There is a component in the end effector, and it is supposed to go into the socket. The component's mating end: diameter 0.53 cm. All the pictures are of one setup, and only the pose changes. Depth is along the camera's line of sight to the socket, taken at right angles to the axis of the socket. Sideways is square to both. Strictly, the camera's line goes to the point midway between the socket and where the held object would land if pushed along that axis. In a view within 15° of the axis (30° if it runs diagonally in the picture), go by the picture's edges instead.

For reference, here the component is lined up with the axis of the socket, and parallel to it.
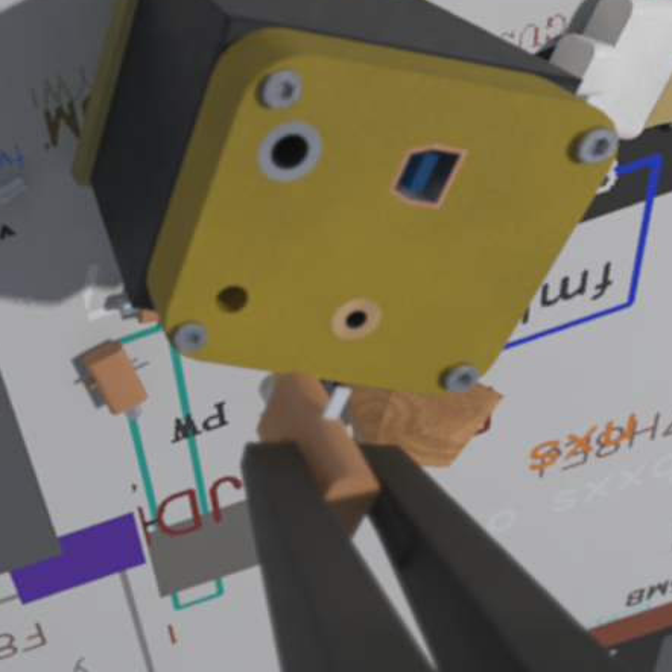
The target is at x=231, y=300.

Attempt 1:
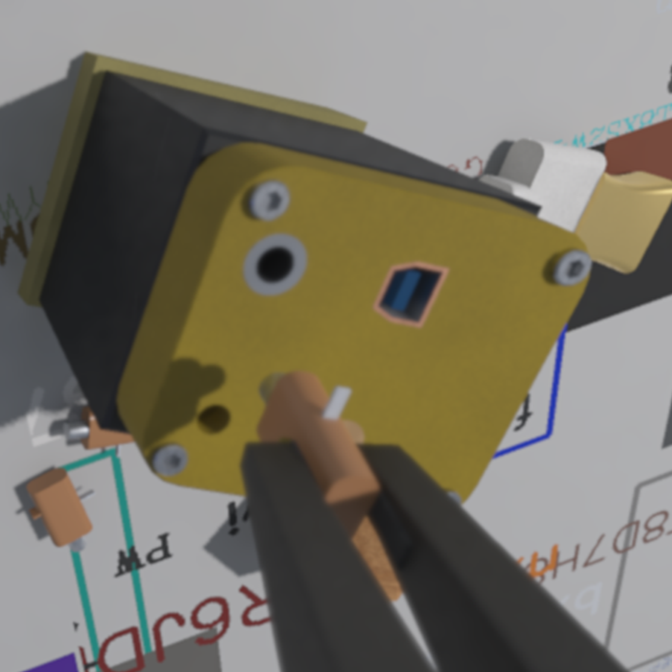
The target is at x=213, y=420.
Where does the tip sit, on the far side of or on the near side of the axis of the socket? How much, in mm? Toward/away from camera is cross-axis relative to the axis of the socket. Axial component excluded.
near side, 5 mm

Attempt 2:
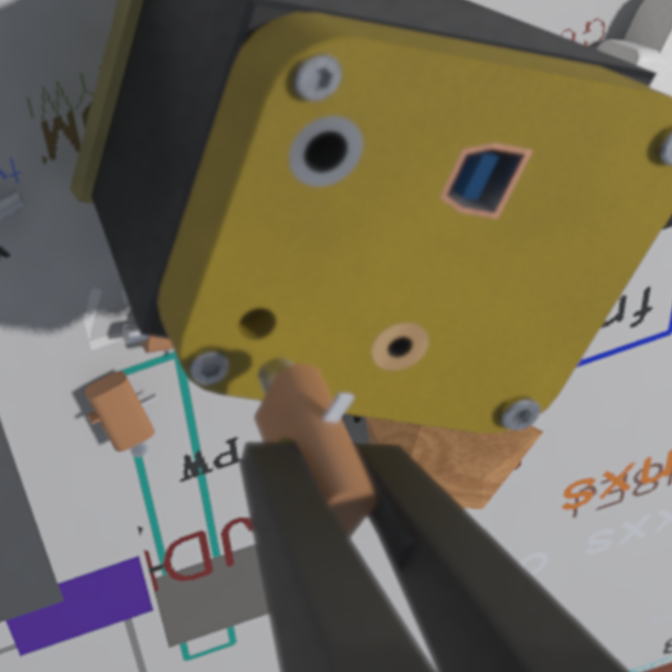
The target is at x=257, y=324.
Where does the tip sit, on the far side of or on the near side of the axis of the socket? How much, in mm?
far side, 5 mm

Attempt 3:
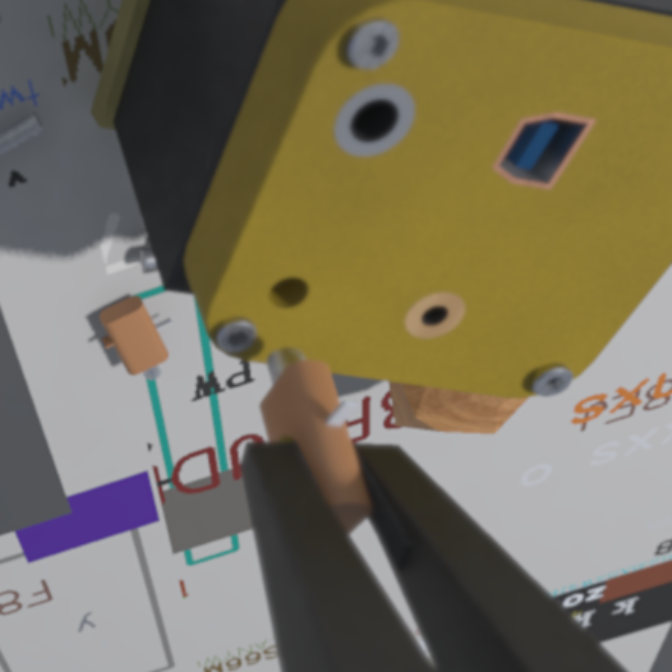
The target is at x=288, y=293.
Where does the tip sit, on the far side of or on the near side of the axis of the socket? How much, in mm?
far side, 7 mm

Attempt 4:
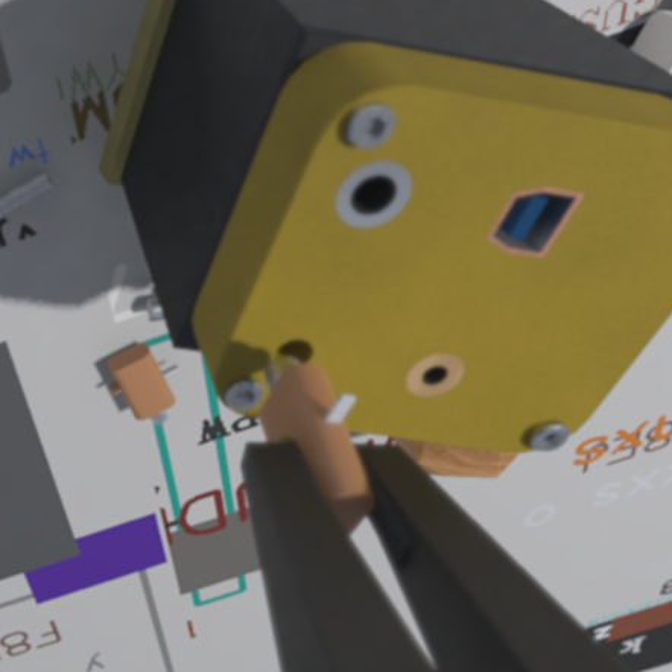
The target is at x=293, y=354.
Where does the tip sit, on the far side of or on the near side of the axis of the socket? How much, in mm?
near side, 2 mm

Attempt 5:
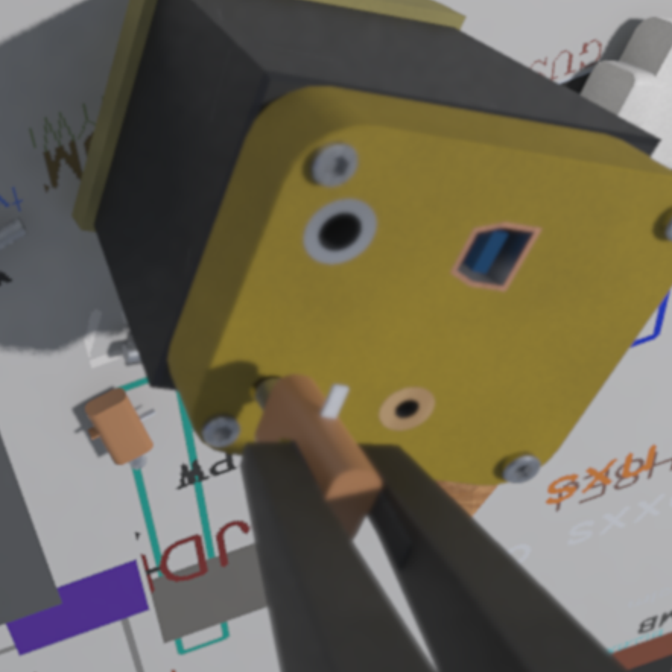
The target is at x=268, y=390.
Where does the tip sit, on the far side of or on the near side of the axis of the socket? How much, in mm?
near side, 1 mm

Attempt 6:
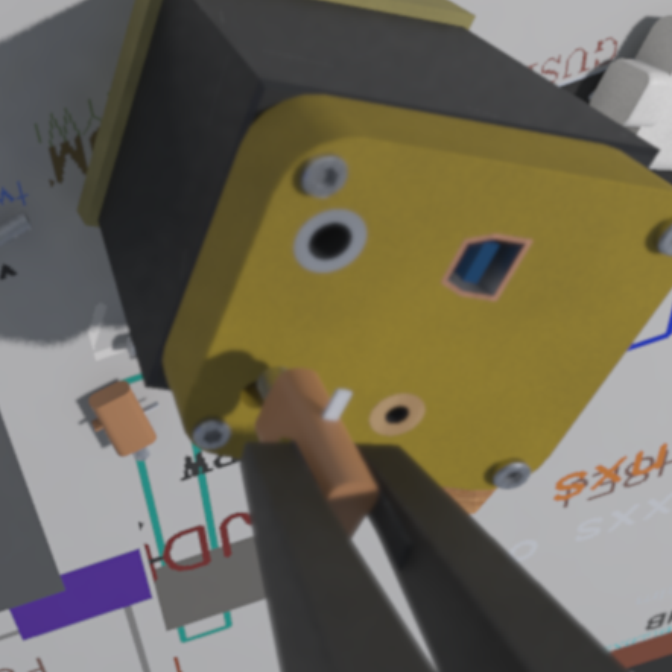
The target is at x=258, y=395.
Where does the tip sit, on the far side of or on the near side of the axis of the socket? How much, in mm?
near side, 4 mm
